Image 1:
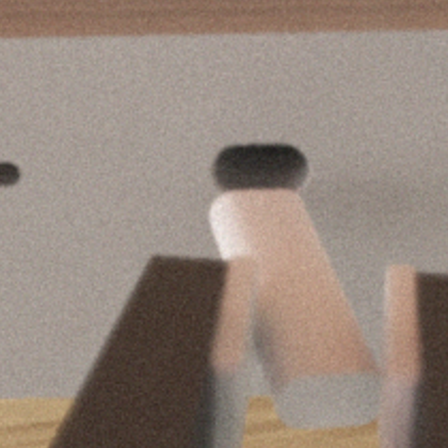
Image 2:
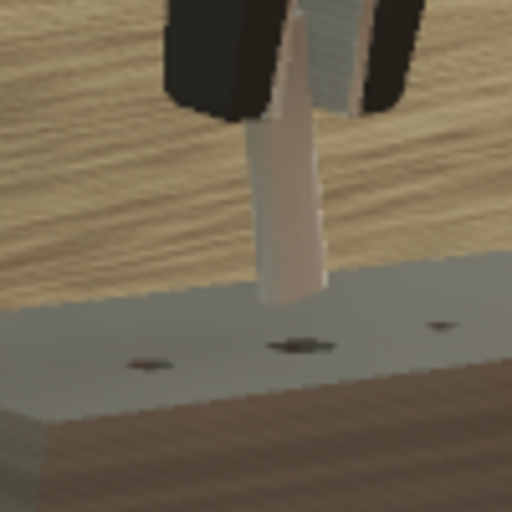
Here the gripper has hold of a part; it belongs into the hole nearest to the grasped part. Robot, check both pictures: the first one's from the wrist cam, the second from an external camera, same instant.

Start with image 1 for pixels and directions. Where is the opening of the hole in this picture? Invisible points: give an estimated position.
(261, 170)
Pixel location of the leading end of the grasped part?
(257, 213)
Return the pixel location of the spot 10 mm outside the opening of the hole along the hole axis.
(253, 220)
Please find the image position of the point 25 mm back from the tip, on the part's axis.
(328, 391)
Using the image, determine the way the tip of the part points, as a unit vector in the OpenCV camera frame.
[-0.20, -0.38, 0.90]
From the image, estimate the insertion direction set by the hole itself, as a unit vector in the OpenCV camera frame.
[0.04, -0.32, 0.95]
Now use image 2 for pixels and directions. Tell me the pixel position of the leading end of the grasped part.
(293, 292)
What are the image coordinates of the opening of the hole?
(300, 345)
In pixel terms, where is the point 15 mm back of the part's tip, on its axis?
(279, 136)
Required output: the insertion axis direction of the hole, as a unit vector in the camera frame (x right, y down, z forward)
[-0.13, 0.95, 0.30]
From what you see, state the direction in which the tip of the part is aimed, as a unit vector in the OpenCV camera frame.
[0.10, 0.91, 0.41]
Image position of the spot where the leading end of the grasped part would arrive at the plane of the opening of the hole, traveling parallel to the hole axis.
(286, 340)
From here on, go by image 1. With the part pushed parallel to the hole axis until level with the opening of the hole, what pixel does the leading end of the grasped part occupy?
(260, 190)
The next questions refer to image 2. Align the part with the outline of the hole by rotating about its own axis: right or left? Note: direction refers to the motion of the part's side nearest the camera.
Right
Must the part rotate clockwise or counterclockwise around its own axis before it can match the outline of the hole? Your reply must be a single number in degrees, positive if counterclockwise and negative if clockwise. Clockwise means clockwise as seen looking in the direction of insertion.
4.9
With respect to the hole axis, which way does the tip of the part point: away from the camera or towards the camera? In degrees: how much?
Away, 8.0°
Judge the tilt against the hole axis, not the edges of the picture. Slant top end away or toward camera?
away
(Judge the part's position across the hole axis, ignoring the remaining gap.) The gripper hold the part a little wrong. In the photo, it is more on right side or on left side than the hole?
Left side
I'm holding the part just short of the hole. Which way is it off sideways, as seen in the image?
Left.
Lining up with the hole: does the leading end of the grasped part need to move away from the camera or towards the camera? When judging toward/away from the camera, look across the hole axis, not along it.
Towards
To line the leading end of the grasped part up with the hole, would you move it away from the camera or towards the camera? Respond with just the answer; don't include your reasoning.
Towards
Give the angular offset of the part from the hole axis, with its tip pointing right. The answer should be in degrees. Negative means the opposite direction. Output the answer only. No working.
12.2
